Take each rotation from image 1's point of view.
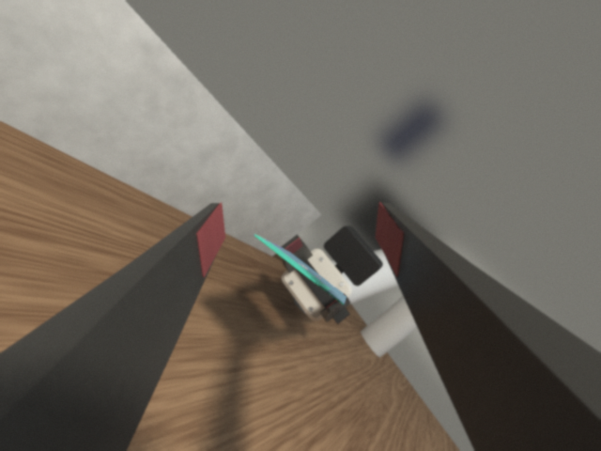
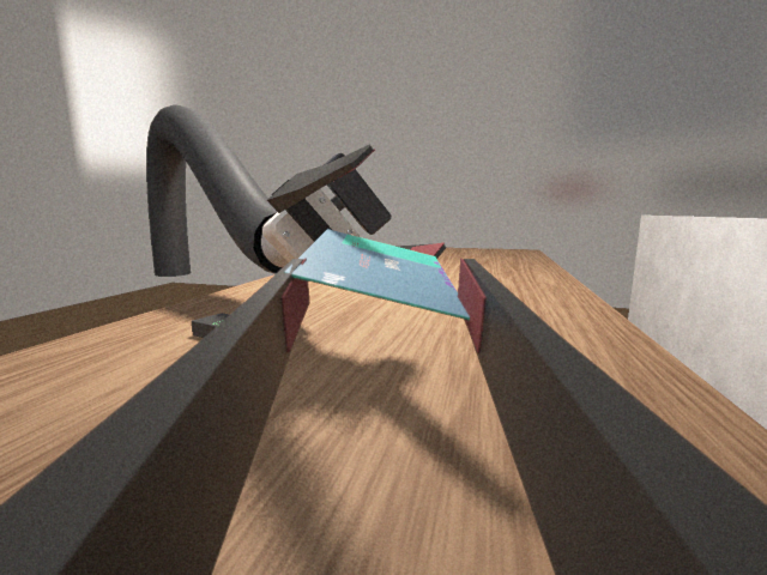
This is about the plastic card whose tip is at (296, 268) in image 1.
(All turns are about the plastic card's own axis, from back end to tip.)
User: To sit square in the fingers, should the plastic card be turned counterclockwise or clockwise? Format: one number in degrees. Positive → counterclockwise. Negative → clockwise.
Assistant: -14.5
